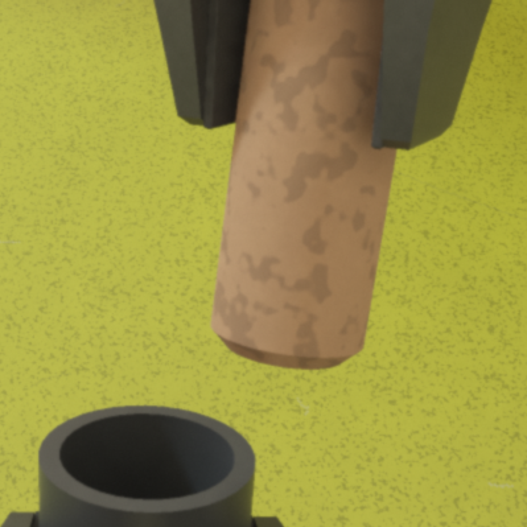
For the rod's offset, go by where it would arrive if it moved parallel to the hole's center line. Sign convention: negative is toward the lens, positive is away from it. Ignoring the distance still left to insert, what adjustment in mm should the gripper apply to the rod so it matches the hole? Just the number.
-4.7
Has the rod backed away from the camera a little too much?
Yes
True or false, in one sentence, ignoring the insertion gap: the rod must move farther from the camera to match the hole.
False, it must not move farther from the camera.
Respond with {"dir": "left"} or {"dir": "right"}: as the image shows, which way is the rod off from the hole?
{"dir": "right"}
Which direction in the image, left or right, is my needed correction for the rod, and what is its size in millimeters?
Left, 14.3 mm
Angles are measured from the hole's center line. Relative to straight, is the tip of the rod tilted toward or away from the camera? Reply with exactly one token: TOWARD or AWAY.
TOWARD
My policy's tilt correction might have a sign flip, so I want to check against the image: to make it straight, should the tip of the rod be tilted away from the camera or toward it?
The tip should be tilted away from the camera.
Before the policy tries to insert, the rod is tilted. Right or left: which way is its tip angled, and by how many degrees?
Left, 4 degrees
